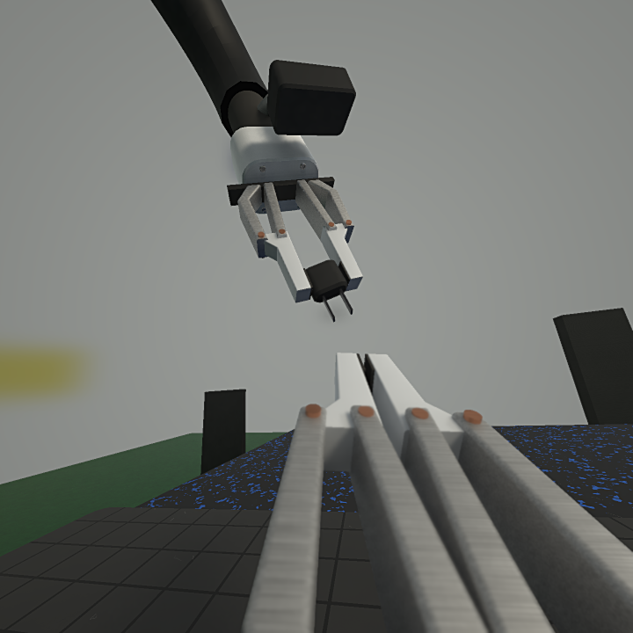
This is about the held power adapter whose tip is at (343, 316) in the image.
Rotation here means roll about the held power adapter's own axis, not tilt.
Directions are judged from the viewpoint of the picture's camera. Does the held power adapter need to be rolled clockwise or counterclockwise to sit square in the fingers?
Clockwise
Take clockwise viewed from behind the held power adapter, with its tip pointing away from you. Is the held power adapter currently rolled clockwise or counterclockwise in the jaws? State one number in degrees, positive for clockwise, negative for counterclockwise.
15
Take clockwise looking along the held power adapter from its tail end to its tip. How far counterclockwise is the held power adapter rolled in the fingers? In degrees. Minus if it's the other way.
-15
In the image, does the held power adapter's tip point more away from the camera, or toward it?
Toward
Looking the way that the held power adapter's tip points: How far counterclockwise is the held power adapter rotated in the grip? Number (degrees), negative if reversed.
-15
